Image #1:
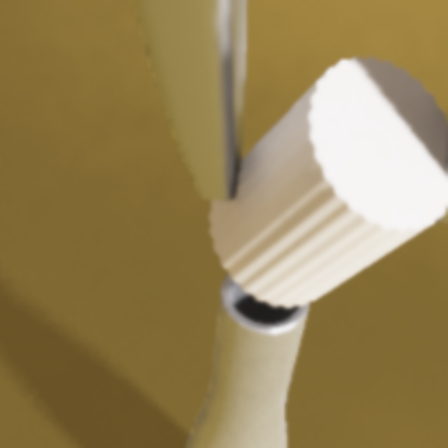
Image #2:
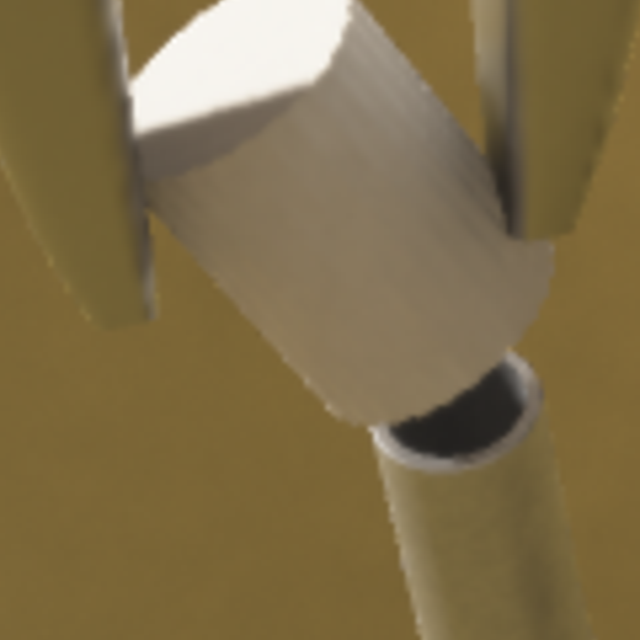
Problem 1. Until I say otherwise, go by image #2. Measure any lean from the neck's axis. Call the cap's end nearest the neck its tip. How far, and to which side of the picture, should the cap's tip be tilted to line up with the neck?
23° to the left
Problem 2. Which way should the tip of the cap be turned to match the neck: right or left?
Left
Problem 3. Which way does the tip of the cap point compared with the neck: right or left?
Right
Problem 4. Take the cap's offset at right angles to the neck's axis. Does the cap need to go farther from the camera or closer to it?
Farther from the camera, by 1.3 mm.
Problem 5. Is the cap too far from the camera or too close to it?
Too close to the camera, by 1.3 mm.
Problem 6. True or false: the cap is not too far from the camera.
True
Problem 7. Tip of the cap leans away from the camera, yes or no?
No
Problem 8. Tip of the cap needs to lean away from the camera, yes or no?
Yes
